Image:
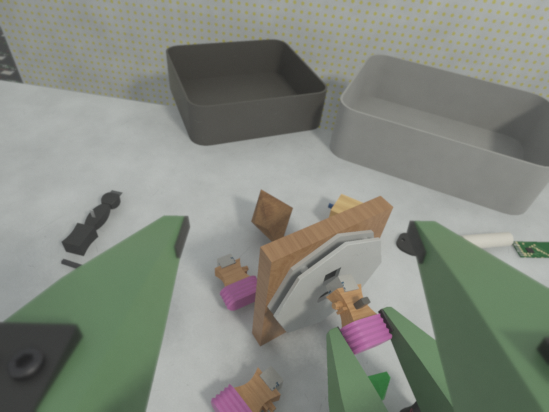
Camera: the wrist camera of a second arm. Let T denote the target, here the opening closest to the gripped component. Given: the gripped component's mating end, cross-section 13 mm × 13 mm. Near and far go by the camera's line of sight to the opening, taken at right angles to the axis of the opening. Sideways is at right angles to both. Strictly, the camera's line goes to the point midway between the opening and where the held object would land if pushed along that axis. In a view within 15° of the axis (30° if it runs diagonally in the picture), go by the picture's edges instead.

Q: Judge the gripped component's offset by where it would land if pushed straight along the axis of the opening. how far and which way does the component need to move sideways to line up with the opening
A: 2 mm left

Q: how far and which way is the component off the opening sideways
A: 2 mm right

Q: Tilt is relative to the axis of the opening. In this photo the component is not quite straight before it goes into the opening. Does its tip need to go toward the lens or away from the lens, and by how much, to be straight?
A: Away from the lens, 7°

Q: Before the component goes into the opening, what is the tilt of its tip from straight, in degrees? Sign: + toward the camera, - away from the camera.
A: +7°

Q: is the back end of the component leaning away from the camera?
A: yes

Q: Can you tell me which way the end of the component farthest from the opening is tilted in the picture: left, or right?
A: Left

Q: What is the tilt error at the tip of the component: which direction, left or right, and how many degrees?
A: Right, 13°

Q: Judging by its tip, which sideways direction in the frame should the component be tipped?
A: Left

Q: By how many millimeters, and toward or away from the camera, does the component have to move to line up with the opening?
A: 3 mm away from the camera.

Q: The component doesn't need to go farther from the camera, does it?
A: Yes, it does.
